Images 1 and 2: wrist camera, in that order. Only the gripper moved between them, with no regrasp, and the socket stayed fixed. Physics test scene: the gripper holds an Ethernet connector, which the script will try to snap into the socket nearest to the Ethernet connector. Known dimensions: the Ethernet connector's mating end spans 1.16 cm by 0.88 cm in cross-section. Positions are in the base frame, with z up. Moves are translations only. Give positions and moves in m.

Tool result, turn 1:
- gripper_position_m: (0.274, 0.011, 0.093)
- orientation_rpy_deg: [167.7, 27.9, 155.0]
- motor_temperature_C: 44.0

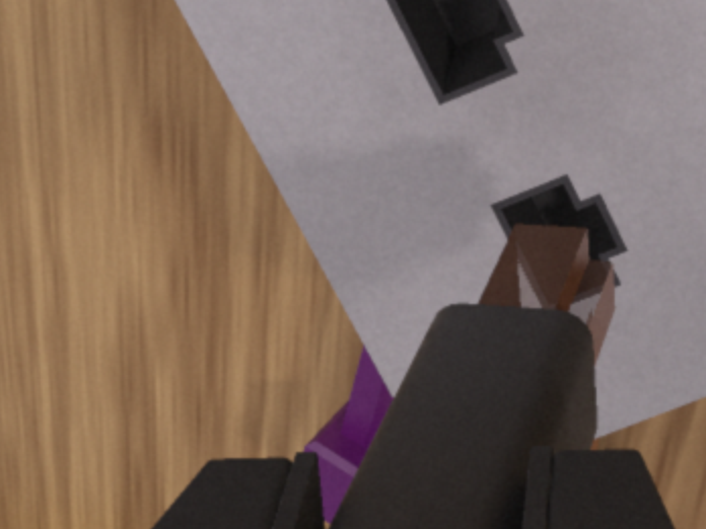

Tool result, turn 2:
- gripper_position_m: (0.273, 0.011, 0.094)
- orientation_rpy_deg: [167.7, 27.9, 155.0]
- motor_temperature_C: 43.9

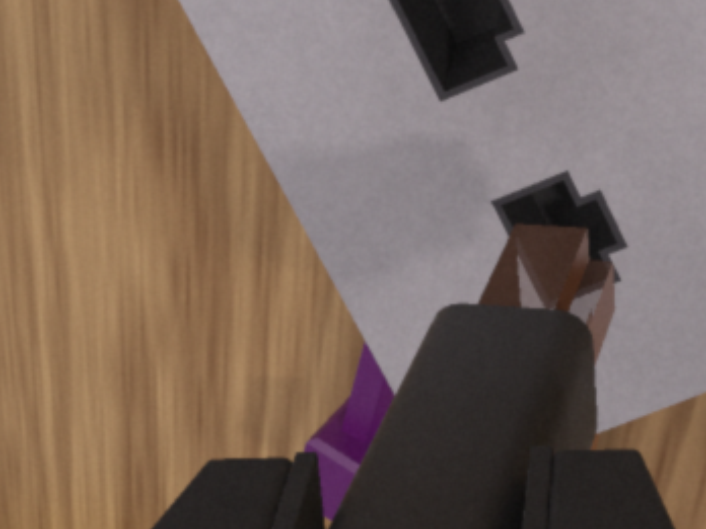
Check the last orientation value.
[167.7, 27.9, 155.0]

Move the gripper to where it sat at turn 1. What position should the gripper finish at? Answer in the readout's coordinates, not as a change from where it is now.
(0.274, 0.011, 0.093)
